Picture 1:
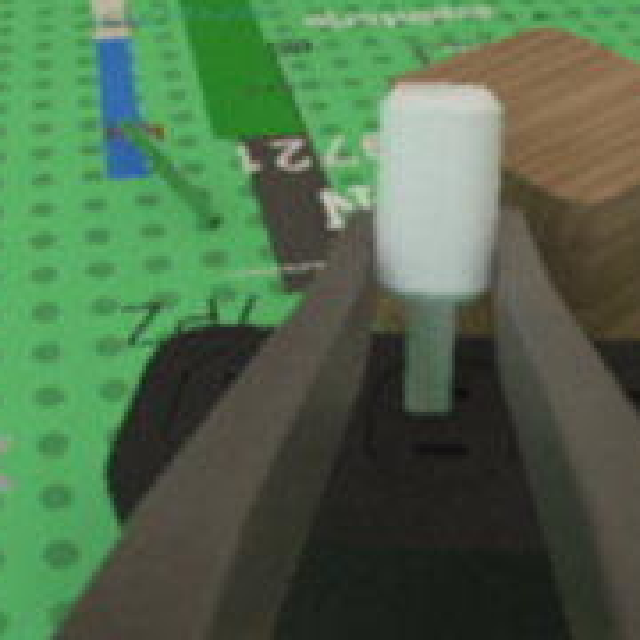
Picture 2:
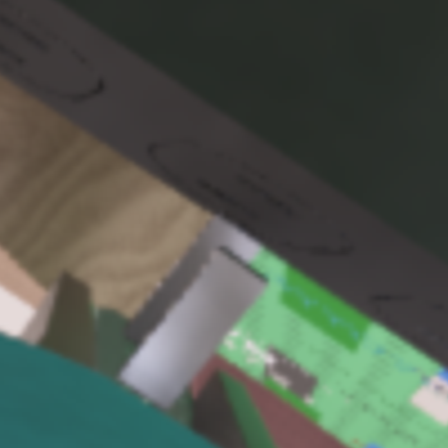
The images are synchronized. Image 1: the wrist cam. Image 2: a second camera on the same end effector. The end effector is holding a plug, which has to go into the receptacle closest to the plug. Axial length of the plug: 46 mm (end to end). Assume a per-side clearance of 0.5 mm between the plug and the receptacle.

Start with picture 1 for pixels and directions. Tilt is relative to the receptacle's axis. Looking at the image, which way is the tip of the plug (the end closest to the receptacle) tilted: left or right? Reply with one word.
left
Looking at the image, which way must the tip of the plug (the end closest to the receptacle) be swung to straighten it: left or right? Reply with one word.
right
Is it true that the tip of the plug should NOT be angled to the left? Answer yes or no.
yes
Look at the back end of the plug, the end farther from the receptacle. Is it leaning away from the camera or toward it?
Away
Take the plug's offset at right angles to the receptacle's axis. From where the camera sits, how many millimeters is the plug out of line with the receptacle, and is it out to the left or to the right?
2.4 mm, to the left
